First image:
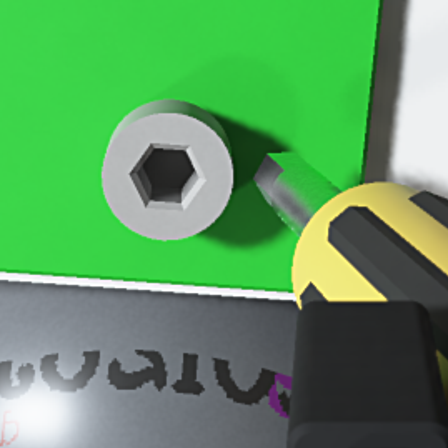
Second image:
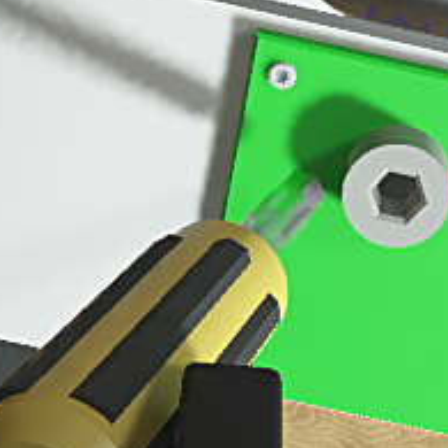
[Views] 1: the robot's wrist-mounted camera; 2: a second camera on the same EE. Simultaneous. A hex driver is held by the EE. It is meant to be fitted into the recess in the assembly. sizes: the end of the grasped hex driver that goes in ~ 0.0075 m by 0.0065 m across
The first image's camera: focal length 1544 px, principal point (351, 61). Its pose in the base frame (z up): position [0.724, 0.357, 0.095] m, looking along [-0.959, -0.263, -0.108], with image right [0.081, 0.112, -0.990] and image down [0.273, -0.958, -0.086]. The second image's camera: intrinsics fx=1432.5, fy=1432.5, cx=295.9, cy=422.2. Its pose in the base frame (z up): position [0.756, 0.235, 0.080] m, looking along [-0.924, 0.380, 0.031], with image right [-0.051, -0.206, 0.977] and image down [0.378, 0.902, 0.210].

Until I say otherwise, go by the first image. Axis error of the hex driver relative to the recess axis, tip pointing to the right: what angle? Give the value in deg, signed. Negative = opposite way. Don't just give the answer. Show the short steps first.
Tip at (280, 176)
50 mm back along its center line: (401, 290)
If it were straight, that would be at (304, 289)
The difference has a component of 97.4 px to the right
At about 9.9 px/mm, that's 97.4 / 9.9 = 9.8 mm
Its tail end leans asin(9.8 / 50) = 11° that way, so its tip points to the left
=> -11
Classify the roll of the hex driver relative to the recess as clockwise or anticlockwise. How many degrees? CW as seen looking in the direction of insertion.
6 deg anticlockwise
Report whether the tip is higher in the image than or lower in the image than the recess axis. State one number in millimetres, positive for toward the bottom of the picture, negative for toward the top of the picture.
-0.2
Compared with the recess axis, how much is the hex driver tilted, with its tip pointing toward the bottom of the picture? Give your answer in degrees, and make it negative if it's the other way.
-1
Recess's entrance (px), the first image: (167, 177)
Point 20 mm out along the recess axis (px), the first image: (163, 215)
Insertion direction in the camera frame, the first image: [-0.09, -0.15, 0.98]
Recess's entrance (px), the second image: (396, 196)
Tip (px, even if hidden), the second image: (303, 191)
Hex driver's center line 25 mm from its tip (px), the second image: (257, 243)
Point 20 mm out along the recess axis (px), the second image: (394, 243)
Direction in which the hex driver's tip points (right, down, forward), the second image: [0.27, -0.44, 0.86]
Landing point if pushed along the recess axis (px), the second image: (304, 187)
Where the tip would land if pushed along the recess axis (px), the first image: (279, 172)
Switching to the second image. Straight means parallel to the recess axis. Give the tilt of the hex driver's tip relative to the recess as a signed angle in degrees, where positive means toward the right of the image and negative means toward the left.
+11°
